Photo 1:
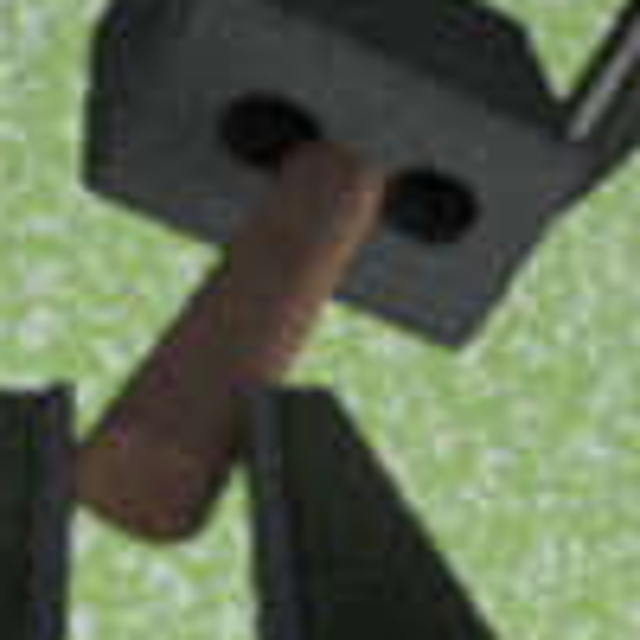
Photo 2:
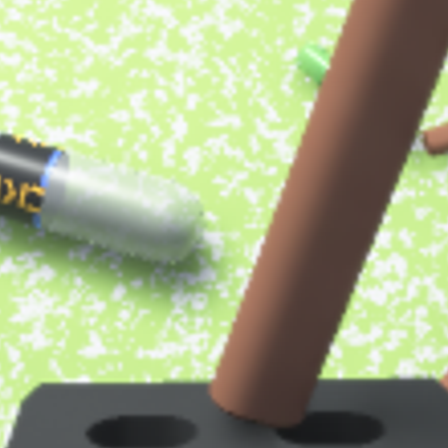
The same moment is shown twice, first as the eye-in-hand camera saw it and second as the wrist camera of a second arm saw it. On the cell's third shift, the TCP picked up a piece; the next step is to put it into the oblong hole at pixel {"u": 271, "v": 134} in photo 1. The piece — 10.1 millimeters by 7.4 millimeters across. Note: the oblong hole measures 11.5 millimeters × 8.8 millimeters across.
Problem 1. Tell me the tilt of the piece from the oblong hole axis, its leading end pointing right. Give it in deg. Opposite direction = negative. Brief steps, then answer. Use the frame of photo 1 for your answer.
Leading end at [334, 179]
50 mm back along its center line: [239, 331]
If it were straight, that would be at [386, 468]
The difference has a component of 124.2 px left
At about 12.42 px/mm, that's 124.2 / 12.42 = 10.0 mm
Its rear end leans asin(10.0 / 50) = 12° that way, so its leading end points right
Answer: 12

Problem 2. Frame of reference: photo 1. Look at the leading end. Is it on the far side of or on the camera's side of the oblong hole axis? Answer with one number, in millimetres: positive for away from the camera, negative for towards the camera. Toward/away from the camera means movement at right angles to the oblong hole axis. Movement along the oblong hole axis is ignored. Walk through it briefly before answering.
Photo 1: leading end at [334, 179], oblong hole at [271, 134]
Photo 2: leading end at [253, 408], oblong hole at [330, 428]
Let g be the gap along the axis, d the offset away from photo 1's camera, and s the offset to the right in photo 1
s ≈ 5.8 mm
In photo 1 it looks 5.5 mm out along the axis: 0.46 g + 0.89 d - 0.03 s = 5.5
In photo 2 it looks 1.8 mm out along the axis: 0.92 g + 0.29 d - 0.28 s = 1.8
Solving: g = 2.0 mm, d = 5.3 mm
Answer: 5.3

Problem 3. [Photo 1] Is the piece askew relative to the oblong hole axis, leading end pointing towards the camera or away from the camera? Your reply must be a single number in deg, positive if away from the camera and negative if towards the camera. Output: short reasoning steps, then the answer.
Leading end at [334, 179]
50 mm back along its center line: [239, 331]
If it were straight, that would be at [386, 468]
The difference has a component of 136.7 px towards the camera
At about 10.11 px/mm, that's 136.7 / 10.11 = 13.5 mm
Its rear end leans asin(13.5 / 50) = 16° that way, so its leading end points away from the camera
Answer: 16

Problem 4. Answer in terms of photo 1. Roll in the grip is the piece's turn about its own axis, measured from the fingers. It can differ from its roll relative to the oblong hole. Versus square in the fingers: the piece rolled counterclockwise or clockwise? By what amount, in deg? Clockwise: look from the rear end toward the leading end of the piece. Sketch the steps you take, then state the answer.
Across its leading end, its midline runs from [297, 162] to [371, 197]
Square in the fingers, that would run from [294, 177] to [375, 181]
So it's rolled about 23° clockwise
Answer: 23° clockwise

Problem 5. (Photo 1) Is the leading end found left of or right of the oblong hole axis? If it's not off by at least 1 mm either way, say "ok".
Right

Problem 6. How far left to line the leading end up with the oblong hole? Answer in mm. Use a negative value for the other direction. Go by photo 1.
5.8
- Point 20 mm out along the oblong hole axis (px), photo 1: [283, 230]
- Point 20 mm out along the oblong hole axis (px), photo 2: [334, 239]
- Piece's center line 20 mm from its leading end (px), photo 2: [321, 233]
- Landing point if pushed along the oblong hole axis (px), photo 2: [253, 427]
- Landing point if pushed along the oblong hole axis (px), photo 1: [333, 170]

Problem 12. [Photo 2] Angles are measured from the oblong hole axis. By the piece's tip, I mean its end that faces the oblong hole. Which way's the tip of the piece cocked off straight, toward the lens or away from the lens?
Away

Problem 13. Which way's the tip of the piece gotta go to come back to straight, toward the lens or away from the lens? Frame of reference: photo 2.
Toward
